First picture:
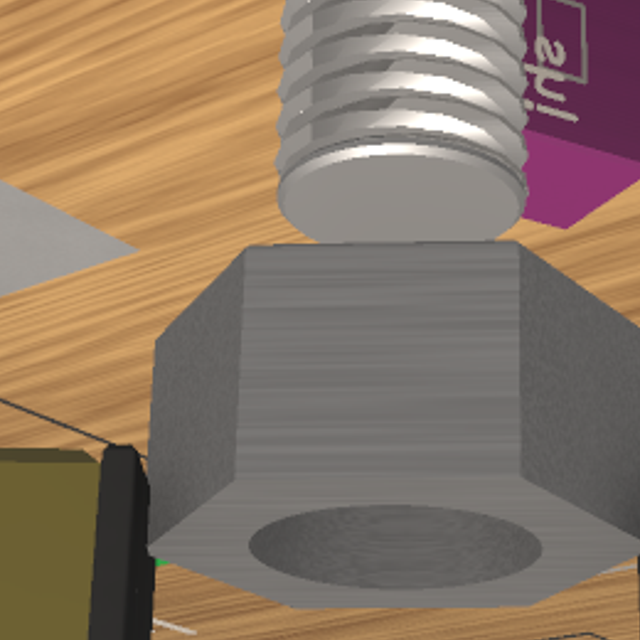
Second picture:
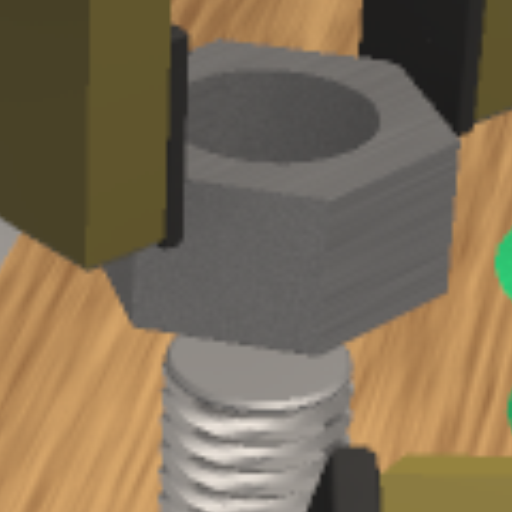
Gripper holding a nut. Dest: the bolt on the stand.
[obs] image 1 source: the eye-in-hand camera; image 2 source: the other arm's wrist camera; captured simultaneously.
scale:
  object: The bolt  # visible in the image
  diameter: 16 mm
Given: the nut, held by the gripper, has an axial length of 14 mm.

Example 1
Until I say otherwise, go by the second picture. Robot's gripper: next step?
It's lined up and straight, so slide it straight on.
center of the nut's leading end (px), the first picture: (399, 331)
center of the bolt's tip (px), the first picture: (401, 209)
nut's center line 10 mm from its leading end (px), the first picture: (396, 490)
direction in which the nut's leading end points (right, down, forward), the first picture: [0.01, -0.92, 0.38]
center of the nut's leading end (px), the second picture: (263, 267)
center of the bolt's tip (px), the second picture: (259, 355)
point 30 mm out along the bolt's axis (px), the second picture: (276, 18)
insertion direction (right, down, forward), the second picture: [0.00, 0.87, 0.49]
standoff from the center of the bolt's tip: 8.2 mm
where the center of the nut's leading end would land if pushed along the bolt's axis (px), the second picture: (259, 355)
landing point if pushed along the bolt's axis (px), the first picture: (401, 209)
